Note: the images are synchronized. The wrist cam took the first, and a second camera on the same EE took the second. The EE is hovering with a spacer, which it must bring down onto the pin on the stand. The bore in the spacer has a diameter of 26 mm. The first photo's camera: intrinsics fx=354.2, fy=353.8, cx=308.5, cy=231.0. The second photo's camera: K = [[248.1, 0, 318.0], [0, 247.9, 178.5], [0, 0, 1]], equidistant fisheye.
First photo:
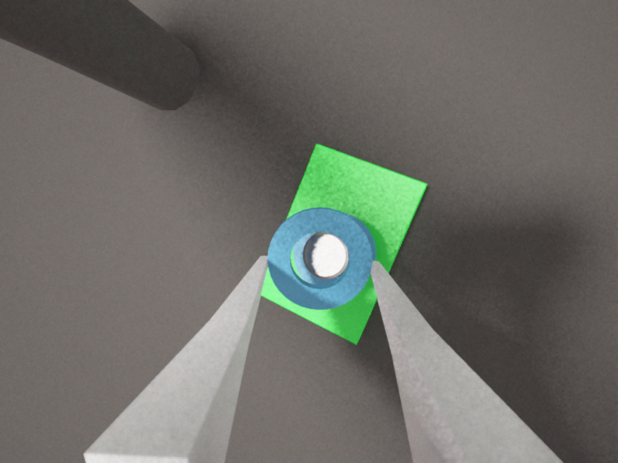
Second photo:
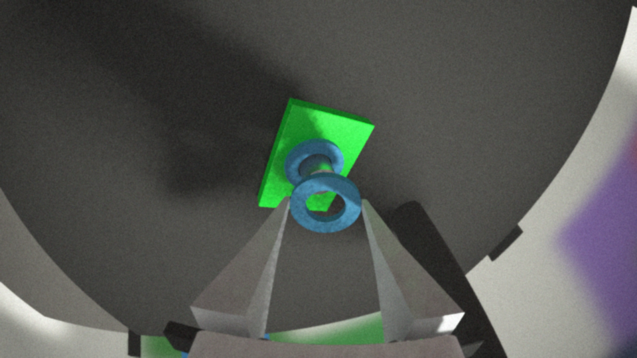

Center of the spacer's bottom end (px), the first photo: [319, 257]
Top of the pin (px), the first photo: [324, 255]
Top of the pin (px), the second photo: [321, 183]
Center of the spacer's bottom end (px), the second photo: [325, 201]
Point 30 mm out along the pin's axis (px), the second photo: [334, 216]
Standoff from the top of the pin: 17 mm
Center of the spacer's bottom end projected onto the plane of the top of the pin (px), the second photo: [319, 184]
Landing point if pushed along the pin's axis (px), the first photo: [328, 254]
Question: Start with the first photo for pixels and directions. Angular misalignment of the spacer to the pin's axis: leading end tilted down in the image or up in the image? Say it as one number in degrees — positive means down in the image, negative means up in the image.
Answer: -11
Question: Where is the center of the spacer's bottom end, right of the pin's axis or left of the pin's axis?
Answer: Right
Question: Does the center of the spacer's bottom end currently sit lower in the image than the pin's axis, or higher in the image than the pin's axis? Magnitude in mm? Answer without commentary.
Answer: 0 mm
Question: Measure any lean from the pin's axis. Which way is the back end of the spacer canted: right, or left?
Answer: It's canted right.
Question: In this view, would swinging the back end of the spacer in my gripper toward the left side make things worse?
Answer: No
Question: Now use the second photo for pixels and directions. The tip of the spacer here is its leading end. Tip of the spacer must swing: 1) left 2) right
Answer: 1
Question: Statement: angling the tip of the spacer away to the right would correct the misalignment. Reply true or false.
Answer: false
